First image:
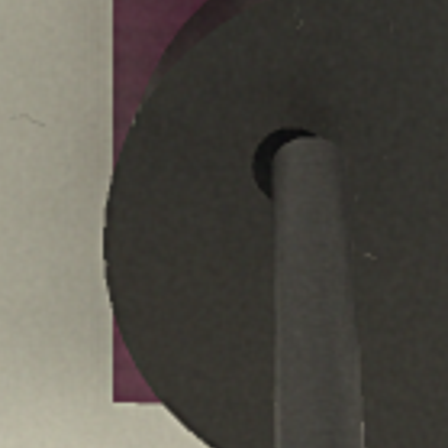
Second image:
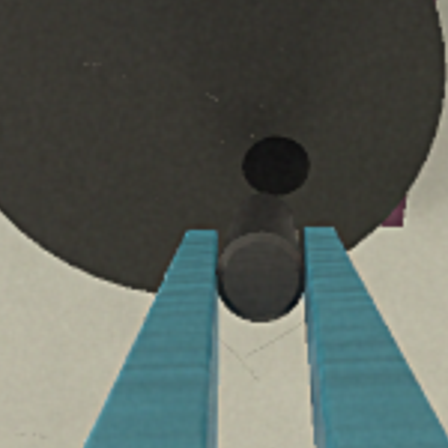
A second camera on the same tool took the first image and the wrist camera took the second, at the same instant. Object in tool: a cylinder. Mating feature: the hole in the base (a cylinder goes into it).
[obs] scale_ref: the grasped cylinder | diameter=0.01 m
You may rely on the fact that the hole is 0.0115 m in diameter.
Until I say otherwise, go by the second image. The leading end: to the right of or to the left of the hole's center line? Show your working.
Leading end at [263, 223], hole at [276, 166]
Gap along the axis ≈ 11.4 mm
Pushed straight in, it lands at [261, 189]
Its miss has a component of 15.4 px left
Scale that way ≈ 5.86 px/mm
Offset = 15.4 / 5.86 = 2.6 mm
So: left

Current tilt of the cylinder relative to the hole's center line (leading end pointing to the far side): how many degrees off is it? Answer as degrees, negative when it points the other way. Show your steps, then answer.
If it were straight, the cylinder would be seen about 31° from end-on
It's seen about 5° from end-on
Its rear end leans 31 - 5 = 26° to the near side, so its leading end points to the far side
So: +26

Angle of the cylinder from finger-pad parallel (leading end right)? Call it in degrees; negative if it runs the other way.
+1

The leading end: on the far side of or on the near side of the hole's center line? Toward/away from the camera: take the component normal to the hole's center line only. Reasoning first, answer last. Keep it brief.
The second image: leading end at [263, 223], hole at [276, 166]
The first image: leading end at [309, 161], hole at [292, 167]
Let g be the gap along the axis, d the offset away from the second image's camera, and s the offset to the right in the second image
s ≈ -2.6 mm
In the second image it looks 9.1 mm out along the axis: 0.47 g + 0.88 d + 0.01 s = 9.1
In the first image it looks -0.8 mm out along the axis: 0.3 g - 0.95 d + 0.07 s = -0.8
Solving: g = 11.4 mm, d = 4.3 mm
So: far side

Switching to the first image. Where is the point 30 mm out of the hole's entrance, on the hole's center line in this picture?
[290, 242]

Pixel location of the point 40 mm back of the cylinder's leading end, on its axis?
[318, 400]

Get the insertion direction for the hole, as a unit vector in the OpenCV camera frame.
[-0.04, -0.47, 0.88]

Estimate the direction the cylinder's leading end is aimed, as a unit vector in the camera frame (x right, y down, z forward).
[-0.05, -0.80, 0.59]

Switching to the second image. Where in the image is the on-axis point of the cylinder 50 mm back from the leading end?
[261, 260]

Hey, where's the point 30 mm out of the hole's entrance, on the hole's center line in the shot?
[281, 260]

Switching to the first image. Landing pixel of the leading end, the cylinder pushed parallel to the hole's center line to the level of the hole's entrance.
[309, 136]

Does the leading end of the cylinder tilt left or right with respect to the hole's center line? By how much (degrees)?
left, 1°

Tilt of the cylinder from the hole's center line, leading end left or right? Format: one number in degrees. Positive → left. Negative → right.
+1

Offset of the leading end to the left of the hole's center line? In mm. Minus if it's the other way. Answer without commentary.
-2.4

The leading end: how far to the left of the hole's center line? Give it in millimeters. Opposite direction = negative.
-2.4
